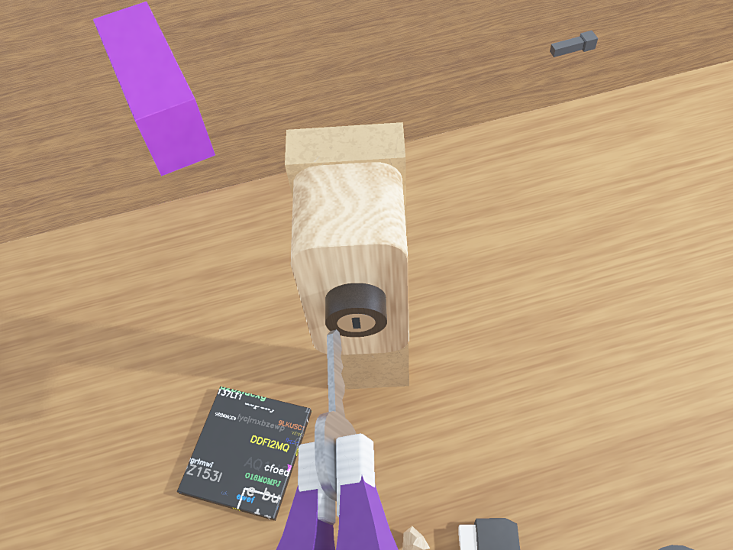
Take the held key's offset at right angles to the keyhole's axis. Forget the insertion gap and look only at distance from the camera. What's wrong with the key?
Too close to the camera.
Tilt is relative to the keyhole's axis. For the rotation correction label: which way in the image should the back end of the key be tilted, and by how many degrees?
Left, 2°
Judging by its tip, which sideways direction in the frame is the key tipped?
Left
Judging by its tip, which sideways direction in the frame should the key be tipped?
Right
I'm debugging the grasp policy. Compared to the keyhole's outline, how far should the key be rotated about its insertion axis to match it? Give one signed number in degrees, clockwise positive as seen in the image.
21°
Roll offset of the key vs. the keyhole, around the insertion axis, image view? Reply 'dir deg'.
ccw 21
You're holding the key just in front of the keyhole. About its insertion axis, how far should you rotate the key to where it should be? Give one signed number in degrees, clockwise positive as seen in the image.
+21°
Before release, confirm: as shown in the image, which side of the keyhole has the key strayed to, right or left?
Left
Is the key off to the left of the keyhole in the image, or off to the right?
It's off to the left.
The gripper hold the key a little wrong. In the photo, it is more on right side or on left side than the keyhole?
Left side
